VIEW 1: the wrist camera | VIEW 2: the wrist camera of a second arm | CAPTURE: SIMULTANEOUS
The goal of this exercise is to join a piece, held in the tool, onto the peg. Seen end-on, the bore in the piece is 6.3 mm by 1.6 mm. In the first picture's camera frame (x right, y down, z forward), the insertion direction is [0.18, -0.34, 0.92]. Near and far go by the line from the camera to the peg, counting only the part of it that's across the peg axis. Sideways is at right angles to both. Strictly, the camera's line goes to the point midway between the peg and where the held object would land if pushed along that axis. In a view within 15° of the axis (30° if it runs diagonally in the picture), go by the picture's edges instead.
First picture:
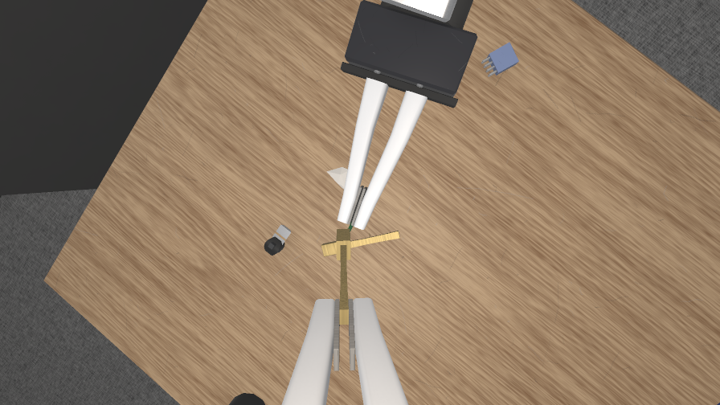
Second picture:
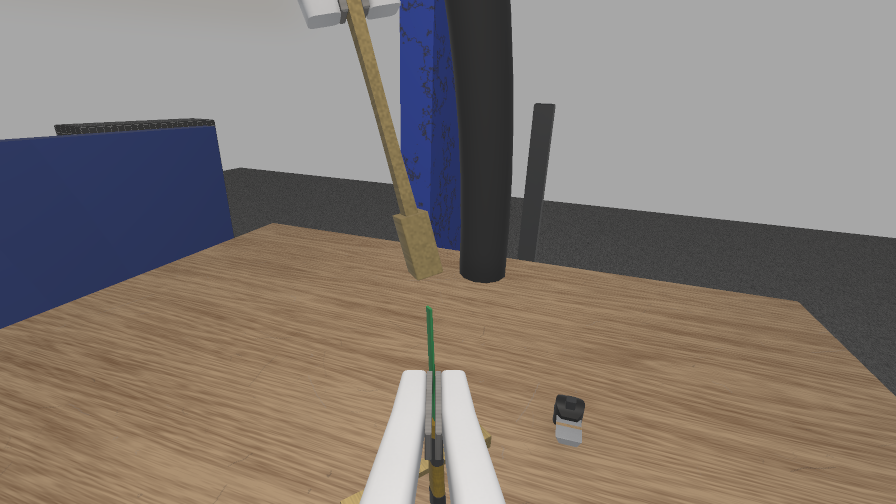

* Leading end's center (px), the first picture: (343, 237)
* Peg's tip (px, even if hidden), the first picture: (343, 240)
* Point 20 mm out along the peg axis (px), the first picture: (337, 252)
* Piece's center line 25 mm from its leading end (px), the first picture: (343, 252)
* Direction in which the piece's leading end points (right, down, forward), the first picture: [-0.05, -0.32, 0.95]
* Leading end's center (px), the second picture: (425, 272)
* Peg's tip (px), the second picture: (429, 307)
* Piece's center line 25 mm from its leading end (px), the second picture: (406, 204)
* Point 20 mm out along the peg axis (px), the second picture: (426, 257)
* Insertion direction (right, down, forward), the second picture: [0.03, 0.98, 0.17]
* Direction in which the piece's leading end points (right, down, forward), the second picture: [0.24, 0.93, 0.27]
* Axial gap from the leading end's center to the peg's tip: 17 mm
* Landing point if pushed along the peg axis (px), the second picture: (427, 316)
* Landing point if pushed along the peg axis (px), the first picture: (348, 228)

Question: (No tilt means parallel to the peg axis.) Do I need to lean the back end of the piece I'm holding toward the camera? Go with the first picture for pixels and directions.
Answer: No.

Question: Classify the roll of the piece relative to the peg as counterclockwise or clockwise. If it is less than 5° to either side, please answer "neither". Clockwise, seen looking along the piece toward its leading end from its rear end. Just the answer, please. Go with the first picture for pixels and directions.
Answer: neither

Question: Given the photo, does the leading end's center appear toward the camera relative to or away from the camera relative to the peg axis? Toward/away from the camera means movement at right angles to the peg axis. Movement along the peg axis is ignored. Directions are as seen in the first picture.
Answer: Toward

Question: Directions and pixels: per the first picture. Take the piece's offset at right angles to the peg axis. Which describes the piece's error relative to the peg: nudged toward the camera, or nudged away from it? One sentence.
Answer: It's nudged toward the camera.

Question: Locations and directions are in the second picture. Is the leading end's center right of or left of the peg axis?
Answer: Left

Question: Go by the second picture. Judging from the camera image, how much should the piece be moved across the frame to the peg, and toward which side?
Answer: 1 mm toward the right

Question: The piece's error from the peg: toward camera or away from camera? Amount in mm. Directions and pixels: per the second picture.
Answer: Toward camera, 11 mm.
